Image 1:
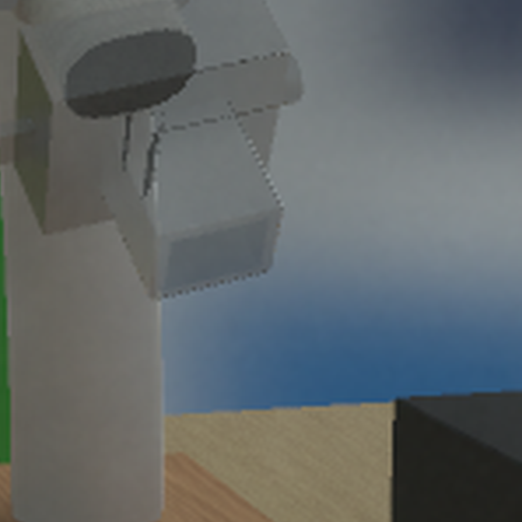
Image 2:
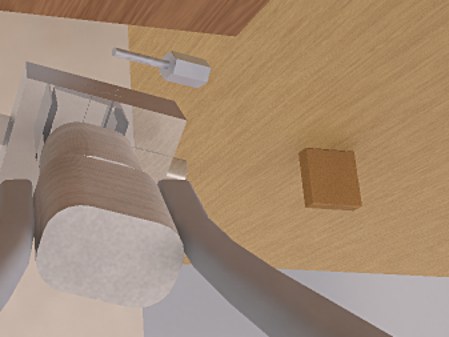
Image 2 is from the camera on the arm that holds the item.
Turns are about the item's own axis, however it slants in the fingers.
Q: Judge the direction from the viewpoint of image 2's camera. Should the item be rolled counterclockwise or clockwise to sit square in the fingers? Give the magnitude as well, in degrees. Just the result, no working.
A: 15° counterclockwise
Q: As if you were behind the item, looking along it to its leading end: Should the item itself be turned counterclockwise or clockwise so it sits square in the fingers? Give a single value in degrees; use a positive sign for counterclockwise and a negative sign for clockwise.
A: 15
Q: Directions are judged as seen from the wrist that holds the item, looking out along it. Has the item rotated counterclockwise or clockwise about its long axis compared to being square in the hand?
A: clockwise
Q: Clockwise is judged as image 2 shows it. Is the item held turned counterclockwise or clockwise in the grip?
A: clockwise
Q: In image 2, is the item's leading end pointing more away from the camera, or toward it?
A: away
